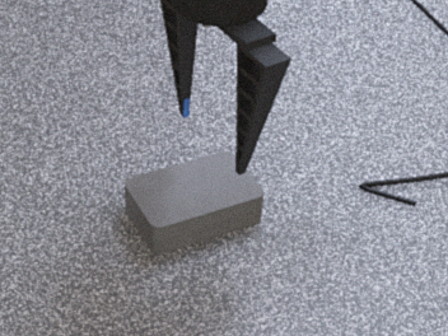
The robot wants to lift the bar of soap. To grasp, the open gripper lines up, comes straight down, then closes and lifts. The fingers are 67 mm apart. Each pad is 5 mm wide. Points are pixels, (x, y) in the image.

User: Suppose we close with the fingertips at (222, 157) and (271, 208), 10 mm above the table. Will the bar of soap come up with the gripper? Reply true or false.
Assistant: false
